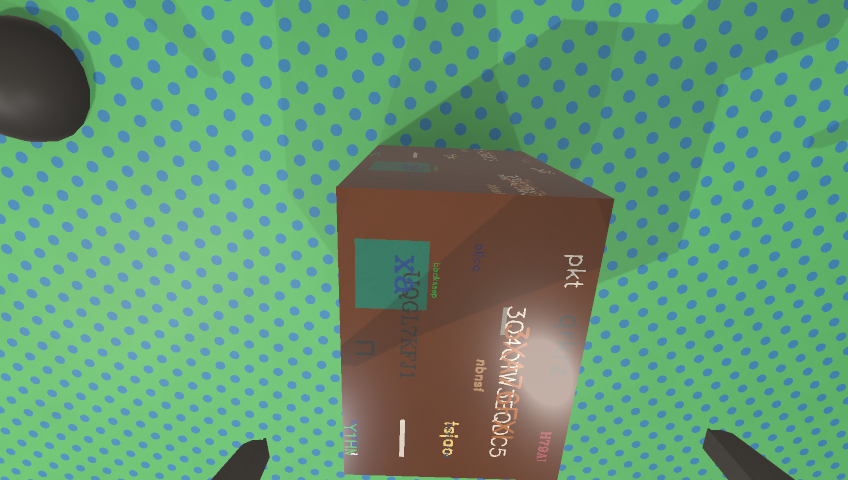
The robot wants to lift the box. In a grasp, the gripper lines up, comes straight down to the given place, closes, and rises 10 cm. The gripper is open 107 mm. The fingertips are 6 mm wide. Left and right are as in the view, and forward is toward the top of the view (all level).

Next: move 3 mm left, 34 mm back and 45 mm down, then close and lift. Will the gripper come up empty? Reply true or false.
false
